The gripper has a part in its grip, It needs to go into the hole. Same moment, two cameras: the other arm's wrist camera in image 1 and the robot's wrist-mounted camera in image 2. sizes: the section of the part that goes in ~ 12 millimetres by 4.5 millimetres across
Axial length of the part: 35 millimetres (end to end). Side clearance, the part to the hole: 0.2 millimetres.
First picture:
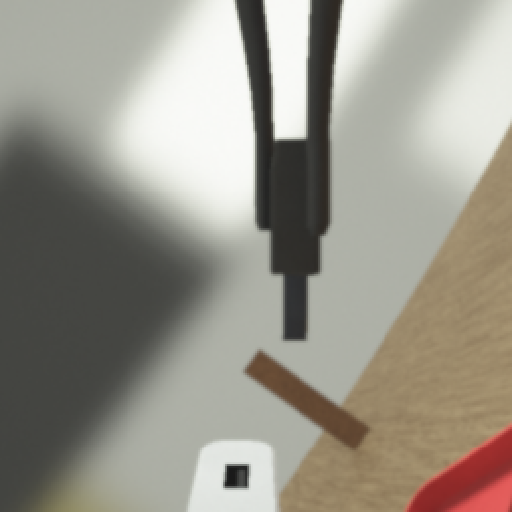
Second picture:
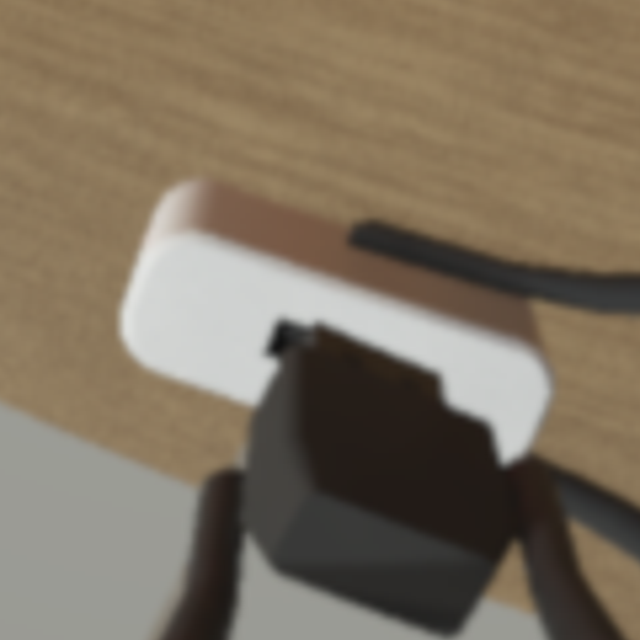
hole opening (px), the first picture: (237, 475)
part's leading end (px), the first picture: (295, 335)
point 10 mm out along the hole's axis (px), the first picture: (237, 427)
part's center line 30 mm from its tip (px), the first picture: (296, 171)
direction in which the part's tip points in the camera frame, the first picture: [0.00, 1.00, 0.05]
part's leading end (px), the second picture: (368, 367)
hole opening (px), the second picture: (327, 355)
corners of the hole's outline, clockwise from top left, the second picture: (278, 314), (393, 354), (375, 394), (261, 355)
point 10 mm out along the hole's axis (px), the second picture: (327, 393)
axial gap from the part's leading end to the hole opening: 2.80 cm
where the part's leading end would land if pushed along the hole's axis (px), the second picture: (361, 261)
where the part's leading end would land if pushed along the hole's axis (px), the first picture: (292, 475)
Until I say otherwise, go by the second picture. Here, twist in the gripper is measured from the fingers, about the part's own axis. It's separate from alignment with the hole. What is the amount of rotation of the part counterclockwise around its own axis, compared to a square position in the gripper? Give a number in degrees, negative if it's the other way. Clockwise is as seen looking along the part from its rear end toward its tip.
-28
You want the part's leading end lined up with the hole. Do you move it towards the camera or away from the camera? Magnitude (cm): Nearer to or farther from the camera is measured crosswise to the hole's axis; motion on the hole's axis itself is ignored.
away, 1.01 cm
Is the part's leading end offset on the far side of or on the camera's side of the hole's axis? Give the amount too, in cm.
camera's side, 1.01 cm
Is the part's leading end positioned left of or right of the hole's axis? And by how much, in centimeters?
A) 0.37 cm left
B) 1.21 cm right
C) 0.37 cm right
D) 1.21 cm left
C
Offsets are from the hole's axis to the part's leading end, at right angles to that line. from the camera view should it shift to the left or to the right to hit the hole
to the left
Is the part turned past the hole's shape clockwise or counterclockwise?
clockwise
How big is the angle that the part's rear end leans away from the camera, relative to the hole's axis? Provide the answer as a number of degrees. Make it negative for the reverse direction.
0
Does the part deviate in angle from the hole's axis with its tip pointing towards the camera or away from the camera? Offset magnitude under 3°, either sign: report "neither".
neither
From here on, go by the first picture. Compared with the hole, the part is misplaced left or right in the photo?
Right
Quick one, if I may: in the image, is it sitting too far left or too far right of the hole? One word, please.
right
